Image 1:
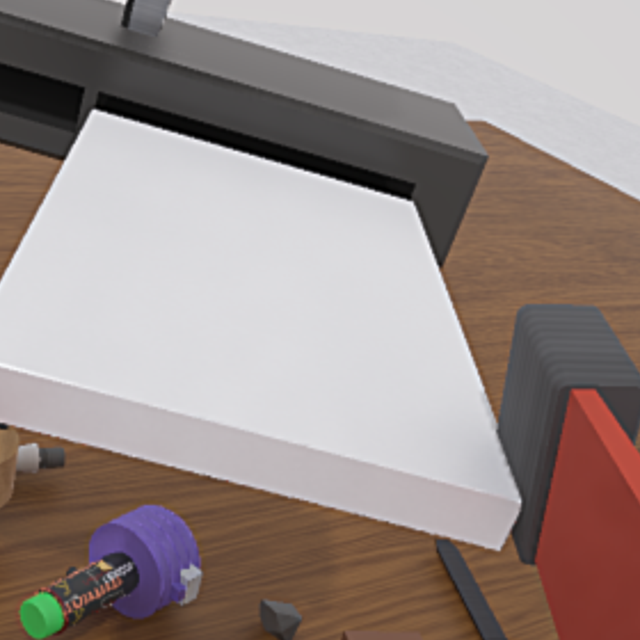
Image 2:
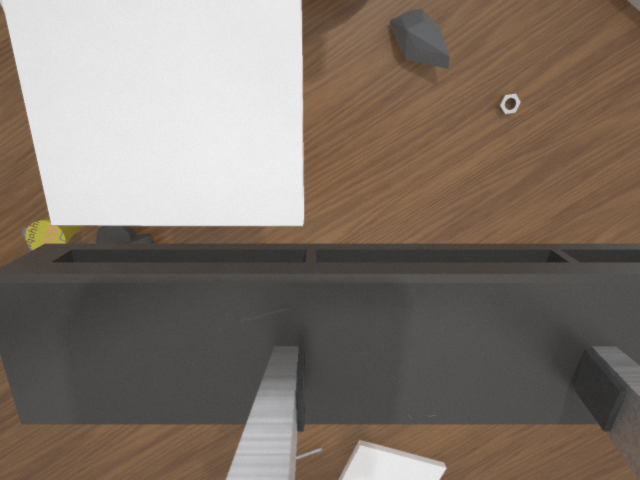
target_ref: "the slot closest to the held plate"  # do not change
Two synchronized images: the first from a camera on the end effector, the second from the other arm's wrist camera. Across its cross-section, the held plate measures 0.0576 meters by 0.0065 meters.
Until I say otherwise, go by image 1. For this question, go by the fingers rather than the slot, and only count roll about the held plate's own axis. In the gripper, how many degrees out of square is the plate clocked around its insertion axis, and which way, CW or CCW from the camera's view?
15.0° CW
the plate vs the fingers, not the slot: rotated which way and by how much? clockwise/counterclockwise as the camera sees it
clockwise, 15.0°
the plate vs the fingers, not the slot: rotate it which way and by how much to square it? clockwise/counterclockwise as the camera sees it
counterclockwise, 15.0°
